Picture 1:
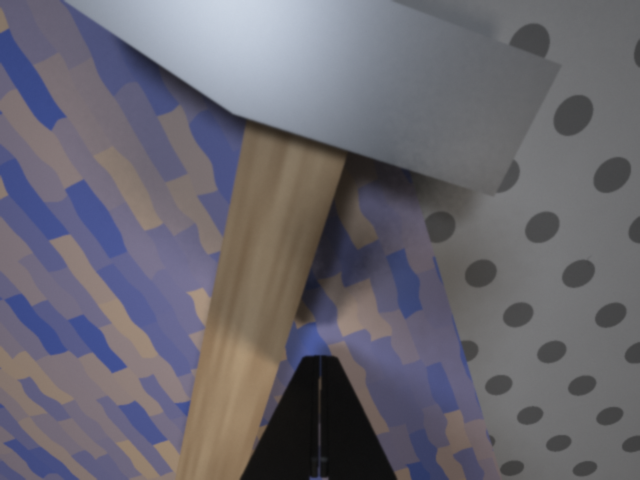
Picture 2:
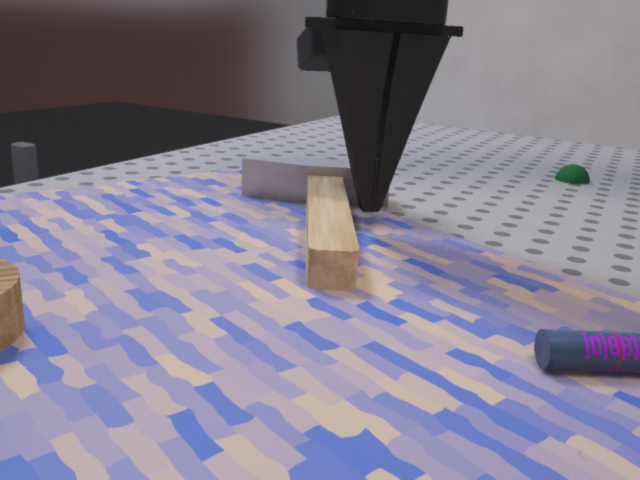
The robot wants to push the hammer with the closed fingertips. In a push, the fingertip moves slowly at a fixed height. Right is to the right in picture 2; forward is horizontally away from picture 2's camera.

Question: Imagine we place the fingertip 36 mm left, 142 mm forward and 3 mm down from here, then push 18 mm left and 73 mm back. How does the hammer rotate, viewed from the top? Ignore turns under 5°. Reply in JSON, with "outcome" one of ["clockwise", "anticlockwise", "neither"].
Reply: {"outcome": "anticlockwise"}
